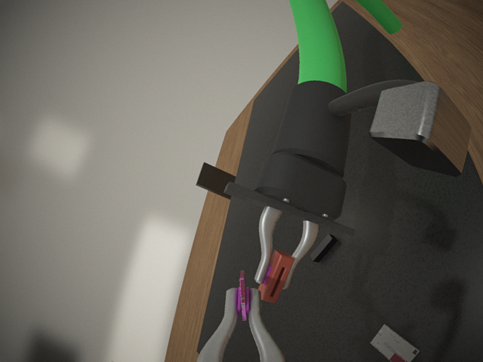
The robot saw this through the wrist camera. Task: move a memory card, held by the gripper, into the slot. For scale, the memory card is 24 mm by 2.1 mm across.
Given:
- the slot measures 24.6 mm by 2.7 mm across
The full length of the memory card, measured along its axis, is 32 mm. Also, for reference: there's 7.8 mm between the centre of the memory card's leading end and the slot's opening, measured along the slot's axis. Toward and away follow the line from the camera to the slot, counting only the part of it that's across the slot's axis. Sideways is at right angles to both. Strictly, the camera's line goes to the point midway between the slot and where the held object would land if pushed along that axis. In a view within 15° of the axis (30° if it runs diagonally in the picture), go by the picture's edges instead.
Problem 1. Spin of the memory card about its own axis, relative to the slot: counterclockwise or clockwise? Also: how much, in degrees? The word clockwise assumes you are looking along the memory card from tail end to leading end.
Counterclockwise, 24 deg
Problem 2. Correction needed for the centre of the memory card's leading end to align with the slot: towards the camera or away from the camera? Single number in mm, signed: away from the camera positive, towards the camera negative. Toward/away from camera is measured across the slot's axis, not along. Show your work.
Leading end at (243, 287), slot at (277, 282)
Gap along the axis ≈ 7.8 mm
Pushed straight in, it lands at (241, 283)
Its miss has a component of 18.0 px towards the camera
Scale that way ≈ 1.21 px/mm
Offset = 18.0 / 1.21 = 14.9 mm
Answer: 14.9
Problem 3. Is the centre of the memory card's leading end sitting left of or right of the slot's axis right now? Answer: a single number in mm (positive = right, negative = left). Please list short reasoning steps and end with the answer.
Leading end at (243, 287), slot at (277, 282)
Gap along the axis ≈ 7.8 mm
Pushed straight in, it lands at (241, 283)
Its miss has a component of 31.1 px left
Scale that way ≈ 1.4 px/mm
Offset = 31.1 / 1.4 = 22.2 mm
Answer: -22.2
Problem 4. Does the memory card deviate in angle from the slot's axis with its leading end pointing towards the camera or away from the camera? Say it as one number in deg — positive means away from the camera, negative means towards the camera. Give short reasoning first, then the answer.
Leading end at (243, 287)
30 mm back along its center line: (243, 299)
If it were straight, that would be at (252, 309)
The difference has a component of 12.0 px towards the camera
At about 1.54 px/mm, that's 12.0 / 1.54 = 7.8 mm
Its tail end leans asin(7.8 / 30) = 15° that way, so its leading end points away from the camera
Answer: 15
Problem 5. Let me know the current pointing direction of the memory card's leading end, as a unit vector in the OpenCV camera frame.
[0.01, 0.26, 0.96]
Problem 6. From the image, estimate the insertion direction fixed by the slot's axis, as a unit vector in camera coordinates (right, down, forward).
[-0.15, 0.06, 0.99]
